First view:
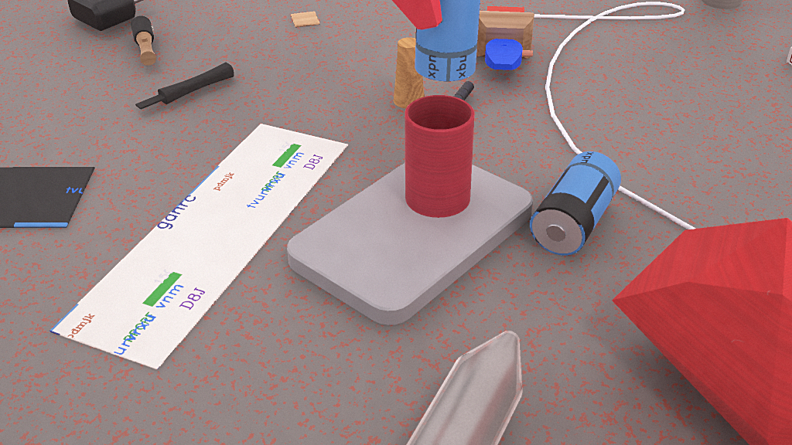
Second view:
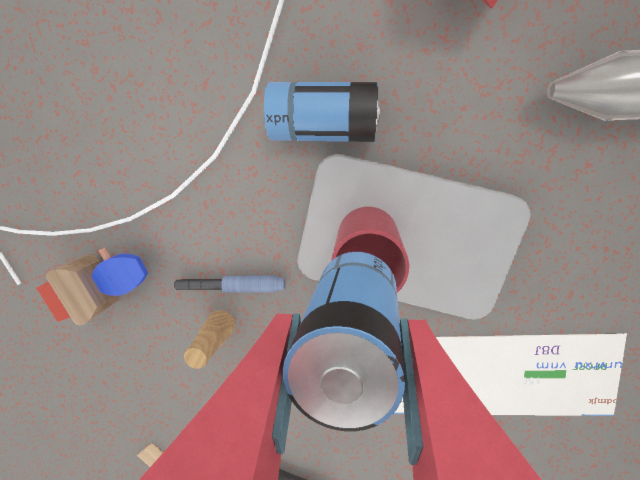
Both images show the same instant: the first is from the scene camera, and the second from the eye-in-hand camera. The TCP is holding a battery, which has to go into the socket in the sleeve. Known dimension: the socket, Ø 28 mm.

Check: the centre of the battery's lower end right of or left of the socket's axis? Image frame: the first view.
right
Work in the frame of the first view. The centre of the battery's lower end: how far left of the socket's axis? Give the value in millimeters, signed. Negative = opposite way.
-1.9
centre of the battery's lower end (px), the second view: (357,287)
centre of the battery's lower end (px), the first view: (445,68)
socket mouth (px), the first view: (439,112)
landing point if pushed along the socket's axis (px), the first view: (444,107)
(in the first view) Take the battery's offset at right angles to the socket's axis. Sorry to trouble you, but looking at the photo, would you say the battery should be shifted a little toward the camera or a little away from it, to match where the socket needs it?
toward
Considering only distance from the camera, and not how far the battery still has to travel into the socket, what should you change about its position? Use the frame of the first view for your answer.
Move it closer to the camera
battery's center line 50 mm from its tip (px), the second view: (341,382)
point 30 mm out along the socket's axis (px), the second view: (371,301)
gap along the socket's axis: 19.7 mm
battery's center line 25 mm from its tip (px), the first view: (447,13)
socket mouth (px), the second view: (369,267)
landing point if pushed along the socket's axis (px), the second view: (358,267)
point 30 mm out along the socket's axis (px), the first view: (440,51)
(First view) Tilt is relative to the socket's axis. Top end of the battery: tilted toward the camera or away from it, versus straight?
Away
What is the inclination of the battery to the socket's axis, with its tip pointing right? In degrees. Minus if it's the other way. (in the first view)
-1
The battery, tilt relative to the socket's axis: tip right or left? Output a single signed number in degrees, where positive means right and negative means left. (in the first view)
-1
